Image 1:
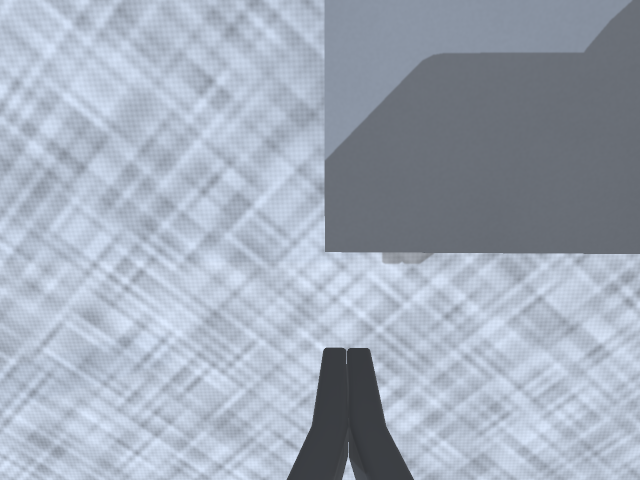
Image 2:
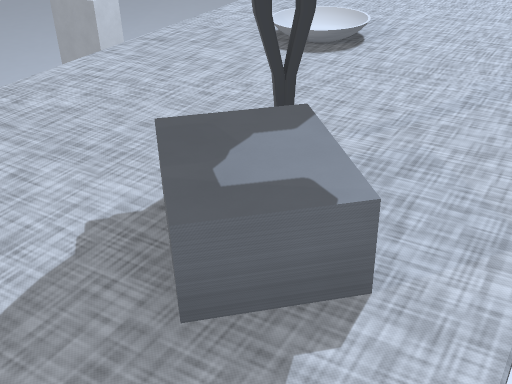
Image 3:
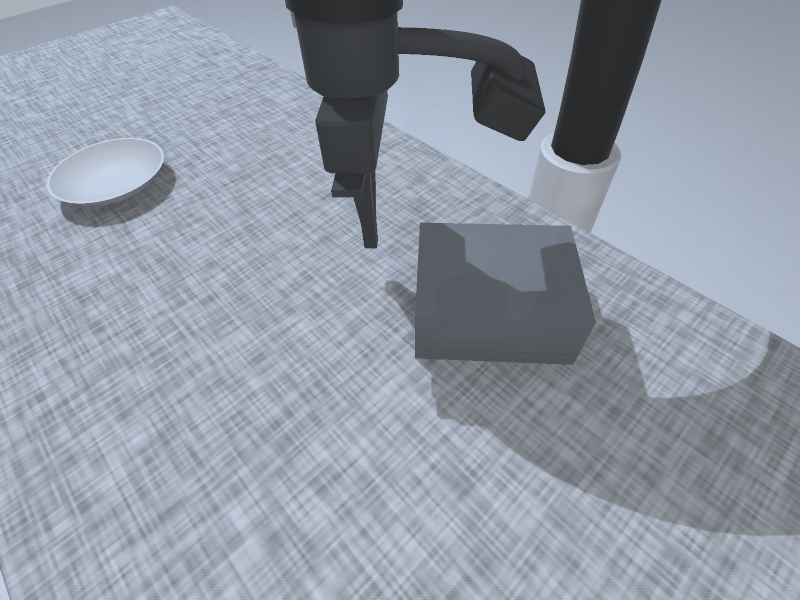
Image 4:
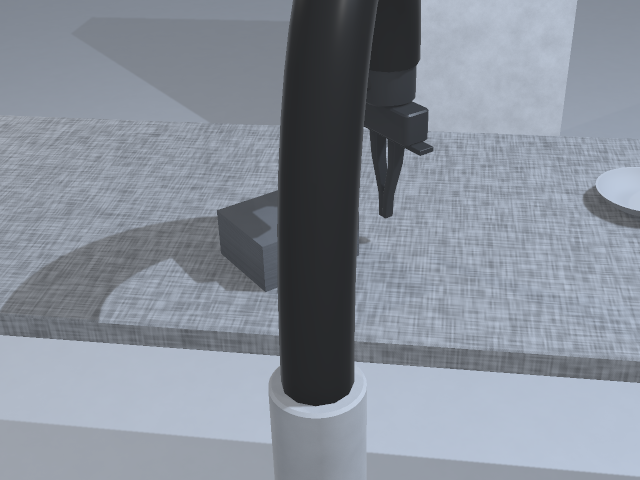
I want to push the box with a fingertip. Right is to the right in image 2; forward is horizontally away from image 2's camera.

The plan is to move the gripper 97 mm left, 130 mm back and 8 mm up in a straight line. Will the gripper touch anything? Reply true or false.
true
